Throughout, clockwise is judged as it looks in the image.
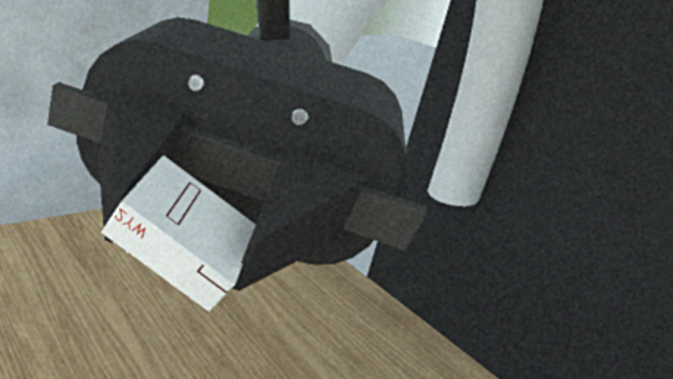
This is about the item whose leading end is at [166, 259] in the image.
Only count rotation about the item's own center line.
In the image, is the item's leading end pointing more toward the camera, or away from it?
Toward
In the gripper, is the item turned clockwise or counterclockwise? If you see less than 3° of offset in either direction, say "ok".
Clockwise
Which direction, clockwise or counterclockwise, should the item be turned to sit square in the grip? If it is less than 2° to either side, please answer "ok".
Counterclockwise
